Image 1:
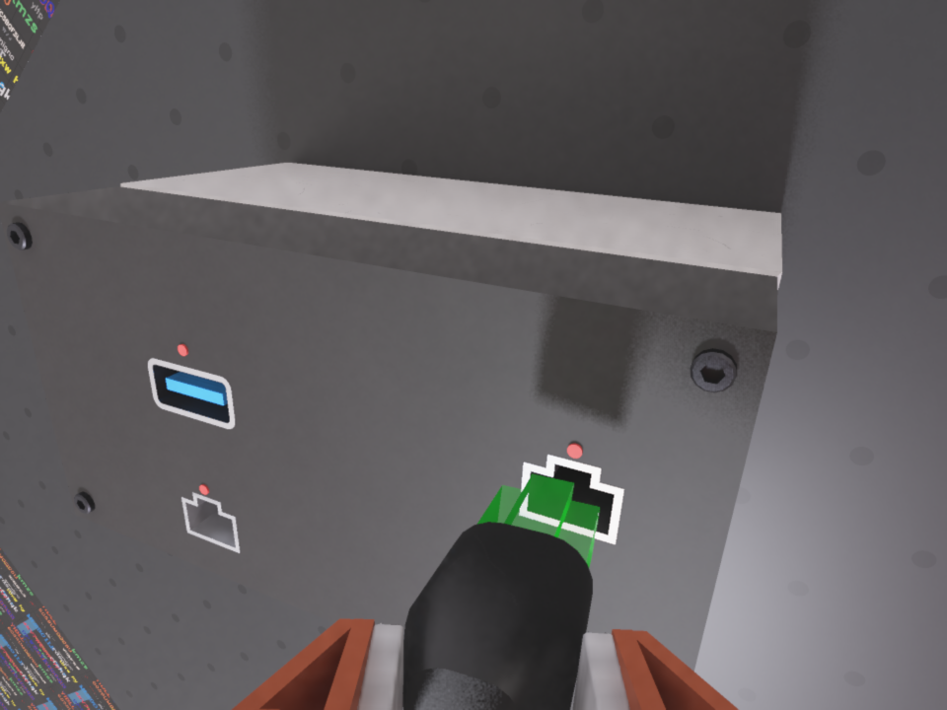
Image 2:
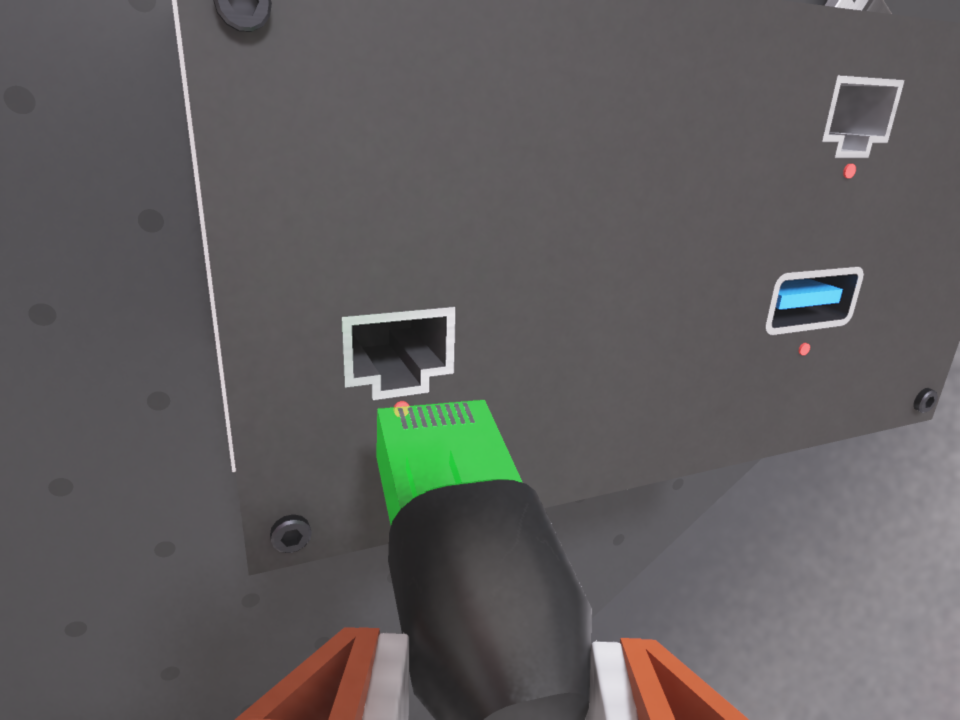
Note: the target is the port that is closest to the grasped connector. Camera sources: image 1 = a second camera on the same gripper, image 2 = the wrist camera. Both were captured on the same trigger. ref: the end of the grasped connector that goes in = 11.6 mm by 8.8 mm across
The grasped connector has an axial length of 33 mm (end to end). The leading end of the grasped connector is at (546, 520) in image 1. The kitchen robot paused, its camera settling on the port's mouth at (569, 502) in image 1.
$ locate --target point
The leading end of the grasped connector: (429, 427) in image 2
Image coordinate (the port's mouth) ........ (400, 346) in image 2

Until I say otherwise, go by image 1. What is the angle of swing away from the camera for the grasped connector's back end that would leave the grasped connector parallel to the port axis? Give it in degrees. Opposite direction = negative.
+12
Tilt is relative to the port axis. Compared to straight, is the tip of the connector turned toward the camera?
No
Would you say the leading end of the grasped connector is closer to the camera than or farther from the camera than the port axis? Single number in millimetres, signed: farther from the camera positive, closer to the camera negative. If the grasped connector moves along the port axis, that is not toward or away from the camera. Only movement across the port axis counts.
-4.8
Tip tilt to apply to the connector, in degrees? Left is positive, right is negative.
-3°
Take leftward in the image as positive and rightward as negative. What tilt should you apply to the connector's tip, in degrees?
-3°
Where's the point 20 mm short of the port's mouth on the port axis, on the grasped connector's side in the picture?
(518, 600)
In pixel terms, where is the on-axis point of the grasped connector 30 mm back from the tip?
(473, 695)
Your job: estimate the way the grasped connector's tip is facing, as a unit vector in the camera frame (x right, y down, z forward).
[0.29, -0.18, 0.94]
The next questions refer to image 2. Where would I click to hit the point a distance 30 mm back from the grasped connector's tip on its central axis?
(515, 690)
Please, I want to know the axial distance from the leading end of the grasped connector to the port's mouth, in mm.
11.5 mm
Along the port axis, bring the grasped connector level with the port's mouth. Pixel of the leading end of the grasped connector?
(400, 384)
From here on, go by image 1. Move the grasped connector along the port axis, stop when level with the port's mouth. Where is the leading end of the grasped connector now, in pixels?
(573, 471)
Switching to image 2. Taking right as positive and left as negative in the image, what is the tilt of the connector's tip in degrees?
7°
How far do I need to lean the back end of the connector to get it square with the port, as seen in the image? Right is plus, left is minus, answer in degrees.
7°
